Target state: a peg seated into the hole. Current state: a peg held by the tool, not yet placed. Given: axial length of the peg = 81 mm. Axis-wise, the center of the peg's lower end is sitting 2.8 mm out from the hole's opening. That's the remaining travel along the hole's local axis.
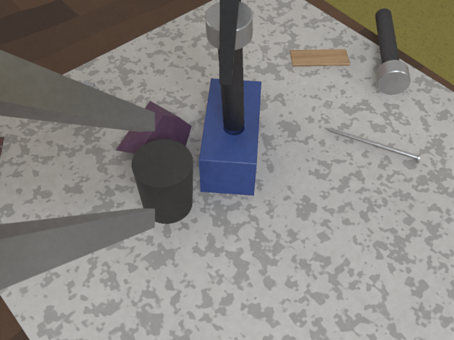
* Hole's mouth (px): (233, 127)
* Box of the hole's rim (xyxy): [223, 119, 244, 135]
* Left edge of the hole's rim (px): (223, 127)
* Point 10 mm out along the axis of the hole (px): (234, 115)
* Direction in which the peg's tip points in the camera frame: [0.04, 0.56, 0.83]
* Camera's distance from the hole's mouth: 31.7 cm
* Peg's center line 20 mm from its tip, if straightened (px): (234, 99)
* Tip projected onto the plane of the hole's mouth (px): (233, 127)

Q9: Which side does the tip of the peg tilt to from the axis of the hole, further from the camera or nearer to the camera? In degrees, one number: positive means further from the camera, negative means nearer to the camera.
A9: +5

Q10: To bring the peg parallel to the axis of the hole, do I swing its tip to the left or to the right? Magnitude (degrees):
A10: 3° left

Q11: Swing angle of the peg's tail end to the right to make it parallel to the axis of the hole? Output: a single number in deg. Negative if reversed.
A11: +3
